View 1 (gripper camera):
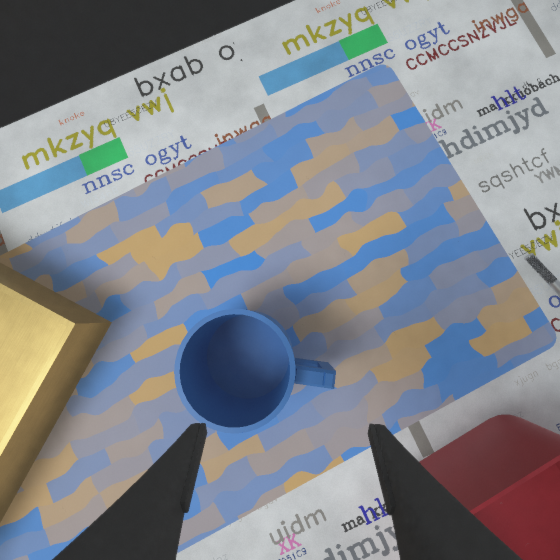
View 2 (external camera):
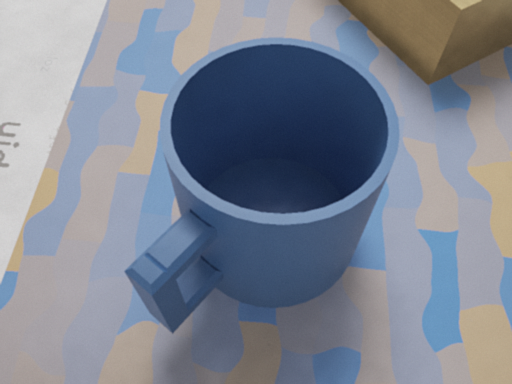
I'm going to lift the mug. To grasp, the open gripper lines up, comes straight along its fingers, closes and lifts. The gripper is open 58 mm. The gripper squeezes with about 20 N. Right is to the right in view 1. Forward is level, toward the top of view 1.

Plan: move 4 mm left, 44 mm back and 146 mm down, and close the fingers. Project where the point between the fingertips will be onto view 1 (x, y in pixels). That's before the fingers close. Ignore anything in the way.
(282, 421)

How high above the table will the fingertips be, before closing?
18 mm

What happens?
The fingers miss it, and close on air.

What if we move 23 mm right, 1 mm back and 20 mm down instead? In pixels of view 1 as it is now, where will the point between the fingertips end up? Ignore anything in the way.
(343, 413)

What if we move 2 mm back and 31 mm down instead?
(286, 408)
